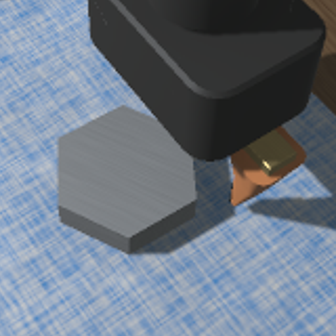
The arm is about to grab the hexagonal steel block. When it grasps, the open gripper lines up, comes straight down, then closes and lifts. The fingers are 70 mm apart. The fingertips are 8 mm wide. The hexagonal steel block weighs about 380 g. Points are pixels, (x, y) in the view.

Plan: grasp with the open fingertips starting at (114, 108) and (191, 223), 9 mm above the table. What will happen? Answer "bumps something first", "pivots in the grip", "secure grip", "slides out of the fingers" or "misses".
secure grip
